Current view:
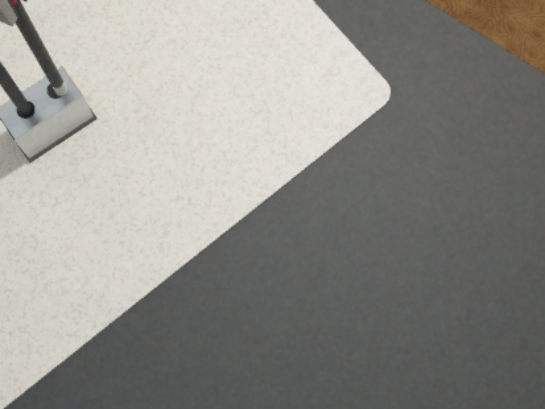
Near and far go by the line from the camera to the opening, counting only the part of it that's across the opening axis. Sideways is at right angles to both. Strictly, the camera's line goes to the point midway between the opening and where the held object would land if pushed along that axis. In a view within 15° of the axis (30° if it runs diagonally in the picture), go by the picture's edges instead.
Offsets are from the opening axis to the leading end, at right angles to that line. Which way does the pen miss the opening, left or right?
right
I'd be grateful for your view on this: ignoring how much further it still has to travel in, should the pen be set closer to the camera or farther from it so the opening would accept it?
farther
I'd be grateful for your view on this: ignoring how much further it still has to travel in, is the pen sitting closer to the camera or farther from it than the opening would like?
closer
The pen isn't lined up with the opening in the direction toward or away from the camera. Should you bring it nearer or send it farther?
Farther
